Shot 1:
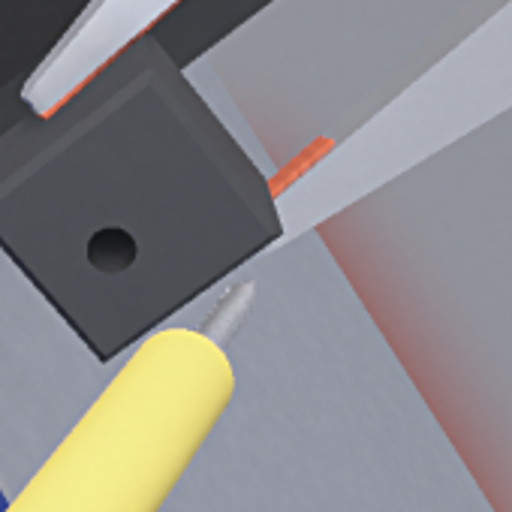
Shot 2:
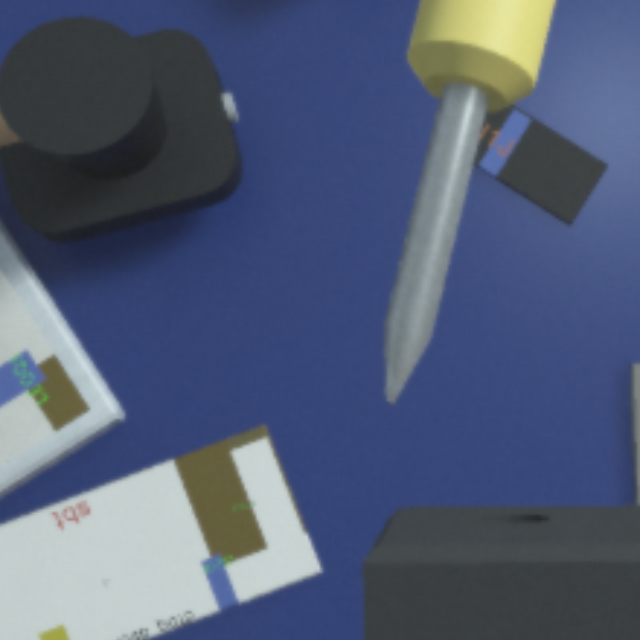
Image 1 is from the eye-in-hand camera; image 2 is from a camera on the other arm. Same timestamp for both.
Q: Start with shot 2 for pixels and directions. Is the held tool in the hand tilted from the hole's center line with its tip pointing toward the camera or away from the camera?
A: toward
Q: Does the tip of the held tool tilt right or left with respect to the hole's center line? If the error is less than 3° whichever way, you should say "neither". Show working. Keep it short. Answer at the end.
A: Tip at (390, 402)
30 mm back along its center line: (470, 72)
If it were straight, that would be at (383, 35)
The difference has a component of 84.8 px right
At about 11.88 px/mm, that's 84.8 / 11.88 = 7.1 mm
Its back end leans asin(7.1 / 30) = 14° that way, so its tip points left
So: left
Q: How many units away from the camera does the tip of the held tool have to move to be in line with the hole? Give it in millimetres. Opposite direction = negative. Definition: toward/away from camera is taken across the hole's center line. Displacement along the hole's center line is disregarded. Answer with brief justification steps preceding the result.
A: Shot 2: tip at (390, 402), hole at (515, 518)
Shot 1: tip at (252, 282), hole at (111, 250)
Let g be the gap along the axis, d the offset away from shot 2's camera, and s the offset to the right in shot 2
s ≈ -11.0 mm
In shot 2 it looks 9.8 mm out along the axis: 0.99 g + 0.12 d = 9.8
In shot 1 it looks 17.0 mm across the axis (right is positive): -0.81 d - 0.58 s = 17.0
Solving: g = 11.5 mm, d = -13.1 mm
So: 13.1
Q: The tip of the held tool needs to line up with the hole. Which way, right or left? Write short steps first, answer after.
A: Tip at (390, 402), hole at (515, 518)
Gap along the axis ≈ 11.6 mm
Pushed straight in, it lands at (392, 538)
Its miss has a component of 123.4 px left
Scale that way ≈ 11.21 px/mm
Offset = 123.4 / 11.21 = 11.0 mm
So: right
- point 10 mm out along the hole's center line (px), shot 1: (113, 279)
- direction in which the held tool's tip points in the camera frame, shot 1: [0.37, -0.40, 0.84]
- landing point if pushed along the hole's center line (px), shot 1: (243, 248)
